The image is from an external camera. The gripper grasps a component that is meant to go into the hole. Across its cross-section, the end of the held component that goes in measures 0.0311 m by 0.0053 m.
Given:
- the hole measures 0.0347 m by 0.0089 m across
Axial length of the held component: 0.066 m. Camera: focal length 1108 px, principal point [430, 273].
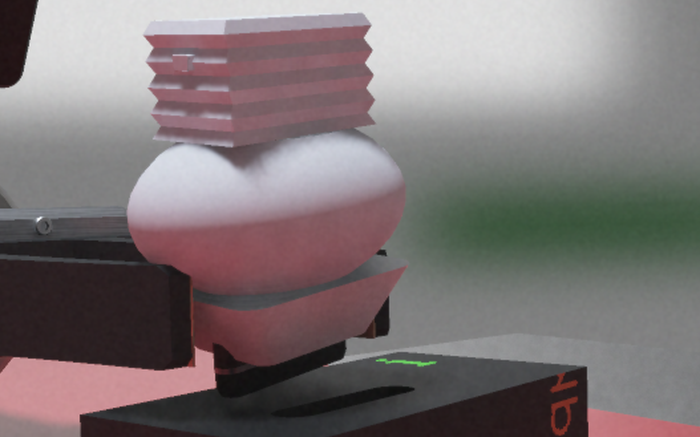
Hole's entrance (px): [346, 400]
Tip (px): [284, 374]
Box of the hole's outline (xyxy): [272, 386, 414, 417]
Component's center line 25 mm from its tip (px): [275, 246]
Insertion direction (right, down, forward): [0.02, 1.00, 0.07]
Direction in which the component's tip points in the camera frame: [0.03, 0.97, 0.25]
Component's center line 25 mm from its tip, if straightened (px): [280, 243]

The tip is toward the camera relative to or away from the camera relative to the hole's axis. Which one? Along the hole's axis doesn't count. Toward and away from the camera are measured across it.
Away

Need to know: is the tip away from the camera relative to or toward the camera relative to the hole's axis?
Away

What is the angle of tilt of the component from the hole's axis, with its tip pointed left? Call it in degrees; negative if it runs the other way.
-1.7

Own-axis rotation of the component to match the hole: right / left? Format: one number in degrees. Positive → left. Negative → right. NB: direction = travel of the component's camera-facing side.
-4.0

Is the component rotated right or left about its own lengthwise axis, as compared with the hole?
Left

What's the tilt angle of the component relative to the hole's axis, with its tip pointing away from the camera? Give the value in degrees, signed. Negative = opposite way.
10.4

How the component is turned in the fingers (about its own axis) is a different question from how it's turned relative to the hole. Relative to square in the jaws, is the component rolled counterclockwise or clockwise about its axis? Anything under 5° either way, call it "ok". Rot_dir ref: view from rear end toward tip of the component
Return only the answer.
ok
